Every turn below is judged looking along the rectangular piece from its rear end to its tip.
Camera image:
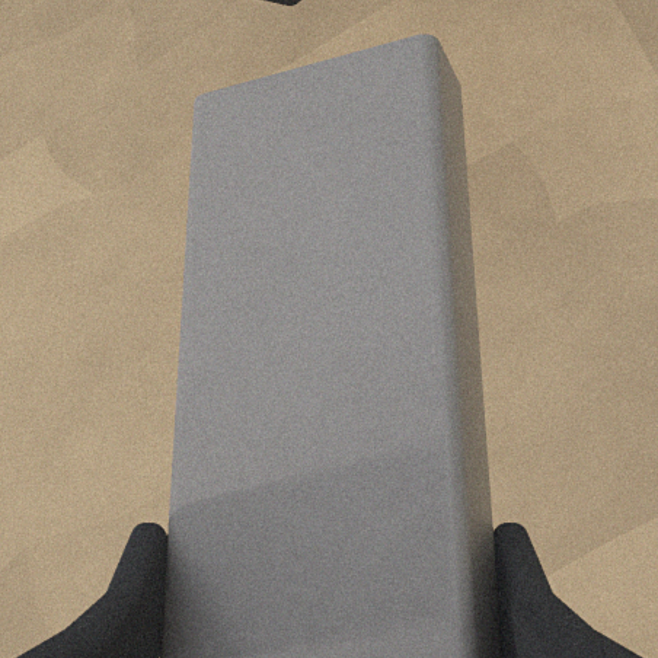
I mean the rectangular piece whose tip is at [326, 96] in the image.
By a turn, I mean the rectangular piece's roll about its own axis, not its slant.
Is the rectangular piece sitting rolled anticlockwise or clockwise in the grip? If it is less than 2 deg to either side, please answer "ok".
Anticlockwise
